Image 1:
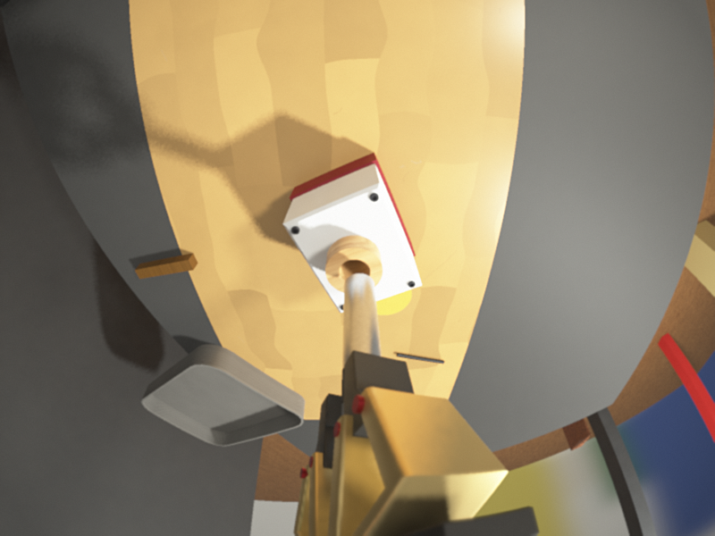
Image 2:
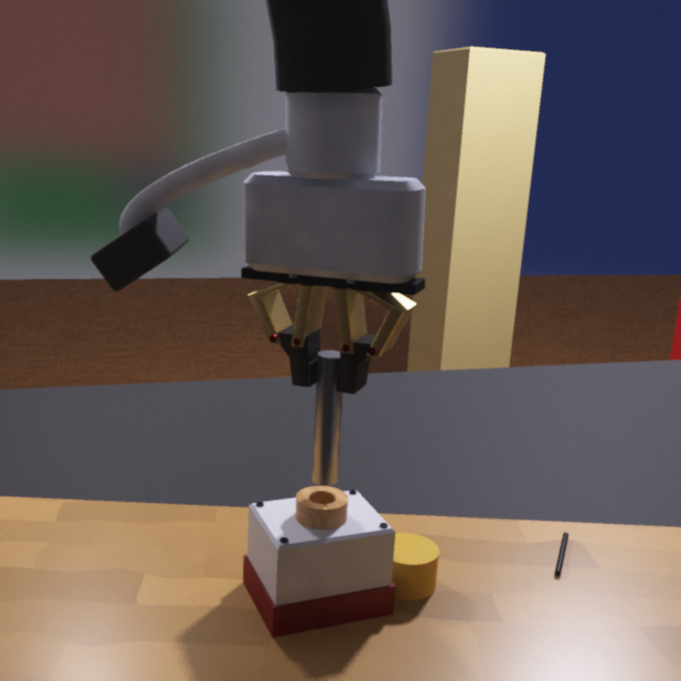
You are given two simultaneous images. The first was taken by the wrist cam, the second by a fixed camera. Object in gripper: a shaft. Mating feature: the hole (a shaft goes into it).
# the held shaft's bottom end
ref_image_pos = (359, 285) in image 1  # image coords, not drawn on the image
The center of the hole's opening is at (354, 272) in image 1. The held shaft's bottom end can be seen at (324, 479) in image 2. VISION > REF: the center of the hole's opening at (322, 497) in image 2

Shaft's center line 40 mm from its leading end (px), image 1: (361, 345)
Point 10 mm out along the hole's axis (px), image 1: (354, 284)
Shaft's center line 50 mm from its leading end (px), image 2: (328, 400)
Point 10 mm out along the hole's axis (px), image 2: (323, 482)
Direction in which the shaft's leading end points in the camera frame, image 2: [-0.05, 0.96, 0.28]
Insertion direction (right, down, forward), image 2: [-0.05, 0.96, 0.28]
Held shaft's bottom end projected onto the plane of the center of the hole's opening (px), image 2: (323, 495)
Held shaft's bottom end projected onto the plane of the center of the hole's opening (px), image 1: (358, 273)
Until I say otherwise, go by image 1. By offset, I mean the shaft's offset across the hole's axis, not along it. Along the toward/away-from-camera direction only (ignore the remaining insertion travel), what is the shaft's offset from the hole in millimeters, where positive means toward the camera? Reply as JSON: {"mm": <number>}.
{"mm": -0.9}
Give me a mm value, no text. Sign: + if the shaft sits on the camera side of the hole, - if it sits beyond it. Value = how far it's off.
-0.9
